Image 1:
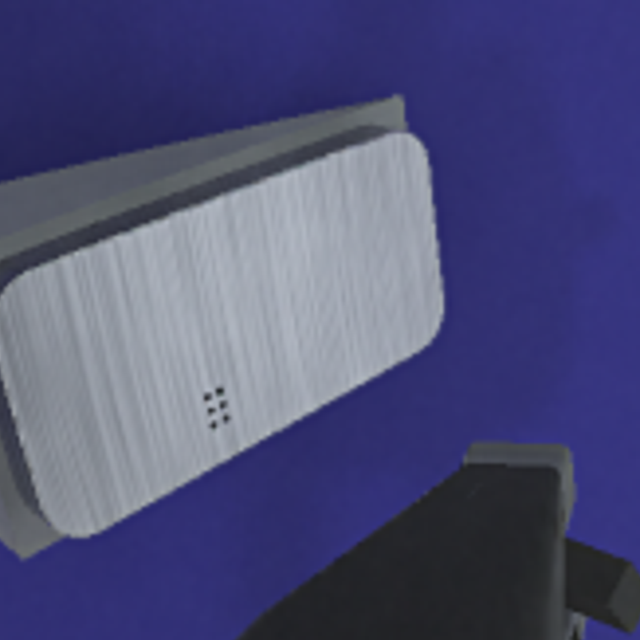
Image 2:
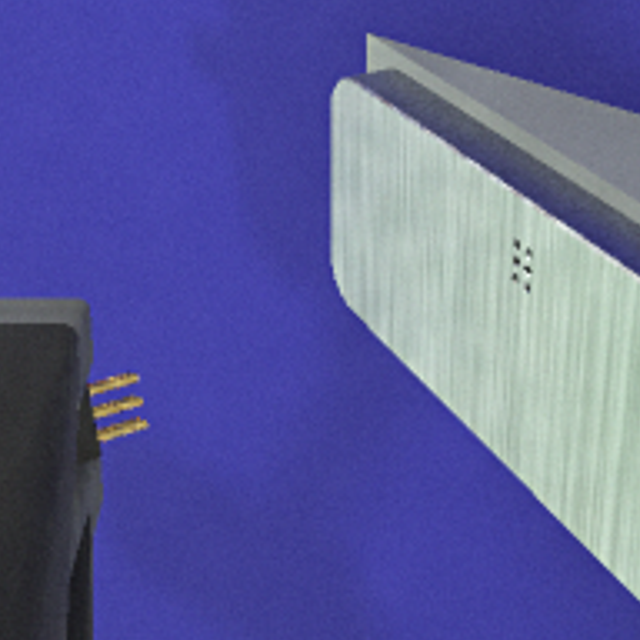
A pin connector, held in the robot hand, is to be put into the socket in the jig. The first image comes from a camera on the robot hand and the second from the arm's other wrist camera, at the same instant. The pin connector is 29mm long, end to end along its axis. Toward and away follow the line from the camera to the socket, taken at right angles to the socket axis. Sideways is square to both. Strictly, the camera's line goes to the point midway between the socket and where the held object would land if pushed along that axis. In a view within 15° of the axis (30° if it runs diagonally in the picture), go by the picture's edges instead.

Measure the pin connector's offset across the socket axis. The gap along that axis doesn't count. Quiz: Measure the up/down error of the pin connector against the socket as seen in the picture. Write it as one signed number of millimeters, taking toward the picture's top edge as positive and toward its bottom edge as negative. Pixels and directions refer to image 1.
-1 mm
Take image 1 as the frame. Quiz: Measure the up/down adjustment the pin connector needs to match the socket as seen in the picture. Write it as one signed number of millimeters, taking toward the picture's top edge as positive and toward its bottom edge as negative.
+1 mm
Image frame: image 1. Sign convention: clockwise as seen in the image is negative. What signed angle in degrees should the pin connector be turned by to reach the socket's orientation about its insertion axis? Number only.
-28.4
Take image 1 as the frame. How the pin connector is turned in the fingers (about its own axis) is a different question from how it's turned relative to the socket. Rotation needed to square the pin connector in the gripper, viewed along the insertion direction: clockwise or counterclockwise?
Clockwise
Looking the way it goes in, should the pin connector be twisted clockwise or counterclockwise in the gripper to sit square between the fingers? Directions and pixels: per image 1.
It should be twisted clockwise in the gripper.
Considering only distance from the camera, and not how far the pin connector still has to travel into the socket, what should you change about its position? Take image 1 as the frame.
Move it farther from the camera
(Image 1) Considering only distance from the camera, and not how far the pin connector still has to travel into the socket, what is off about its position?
It is too close to the camera
